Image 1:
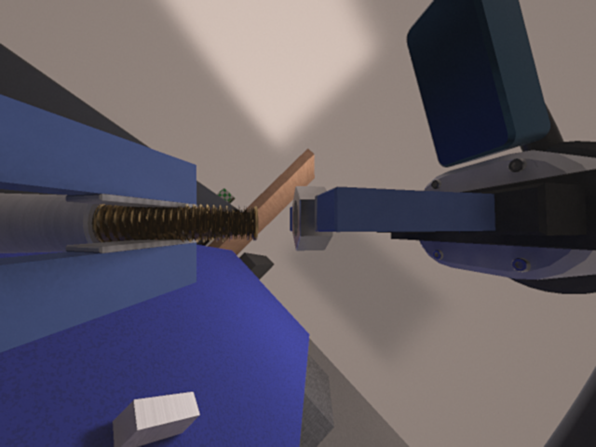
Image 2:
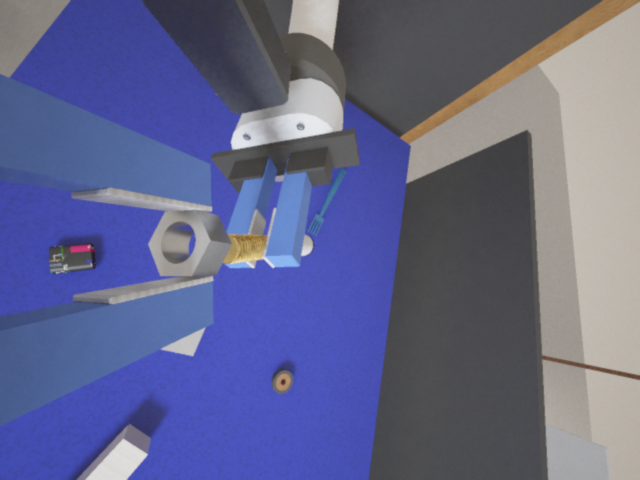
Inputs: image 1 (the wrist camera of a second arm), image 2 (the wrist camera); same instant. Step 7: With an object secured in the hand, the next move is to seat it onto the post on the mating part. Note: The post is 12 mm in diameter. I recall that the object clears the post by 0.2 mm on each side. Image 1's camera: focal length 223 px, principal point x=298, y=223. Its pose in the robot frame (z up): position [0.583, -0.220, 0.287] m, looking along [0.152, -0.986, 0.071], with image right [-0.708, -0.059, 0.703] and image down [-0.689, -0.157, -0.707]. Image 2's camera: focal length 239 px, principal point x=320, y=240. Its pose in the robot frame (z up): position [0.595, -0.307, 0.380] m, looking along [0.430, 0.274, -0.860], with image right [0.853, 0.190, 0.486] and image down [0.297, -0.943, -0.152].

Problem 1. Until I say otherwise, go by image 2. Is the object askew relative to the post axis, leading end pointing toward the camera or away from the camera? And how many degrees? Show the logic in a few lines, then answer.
Leading end at x=203, y=245
10 mm back along its center line: x=178, y=242
If it were straight, that would be at x=178, y=246
The difference has a component of 0.2 px toward the camera
At about 2.78 px/mm, that's 0.2 / 2.78 = 0.1 mm
Its tail end leans asin(0.1 / 10) = 1° that way, so its leading end points away from the camera
Final answer: Away, 1 degree
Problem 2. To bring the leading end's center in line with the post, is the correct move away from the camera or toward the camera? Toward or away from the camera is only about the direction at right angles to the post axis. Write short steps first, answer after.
Image 2: leading end at x=203, y=245, post at x=225, y=249
Image 1: leading end at x=295, y=218, post at x=256, y=223
Let g be the gap along the axis, d the offset away from image 2's camera, and s the offset downward in image 2
s ≈ -1.5 mm
In image 2 it looks 6.5 mm out along the axis: 0.61 g + 0.8 d + 0.01 s = 6.5
In image 1 it looks 13.0 mm out along the axis: 1.0 g - 0.08 s = 13.0
Solving: g = 12.9 mm, d = -1.7 mm
Final answer: Away
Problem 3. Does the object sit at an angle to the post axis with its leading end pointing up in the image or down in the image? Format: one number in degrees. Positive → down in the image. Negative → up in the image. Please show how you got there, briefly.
Leading end at x=203, y=245
10 mm back along its center line: x=178, y=242
If it were straight, that would be at x=178, y=246
The difference has a component of 4.3 px up in the image
At about 3.45 px/mm, that's 4.3 / 3.45 = 1.2 mm
Its tail end leans asin(1.2 / 10) = 7° that way, so its leading end points down in the image
Final answer: 7
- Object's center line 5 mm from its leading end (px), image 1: x=309, y=218
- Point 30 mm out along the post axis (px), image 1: x=339, y=223
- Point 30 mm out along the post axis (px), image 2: x=151, y=253
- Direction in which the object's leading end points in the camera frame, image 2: [0.27, 0.13, 0.96]
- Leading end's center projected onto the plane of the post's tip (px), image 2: x=228, y=245
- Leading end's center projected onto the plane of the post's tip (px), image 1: x=257, y=218
